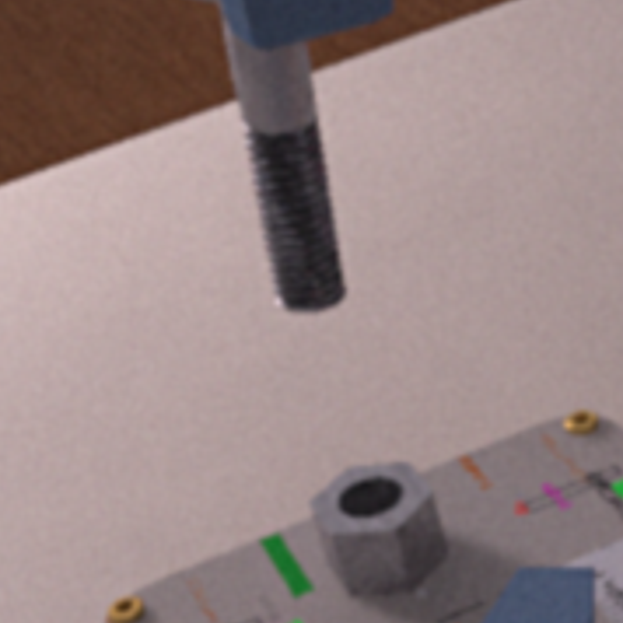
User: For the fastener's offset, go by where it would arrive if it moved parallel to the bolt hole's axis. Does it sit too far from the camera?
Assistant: Yes.

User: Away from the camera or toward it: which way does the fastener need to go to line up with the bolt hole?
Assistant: toward

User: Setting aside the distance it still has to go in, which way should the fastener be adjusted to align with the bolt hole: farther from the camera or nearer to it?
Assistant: Nearer

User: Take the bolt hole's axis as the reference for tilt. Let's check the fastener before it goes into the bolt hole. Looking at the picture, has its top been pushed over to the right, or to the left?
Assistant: Right
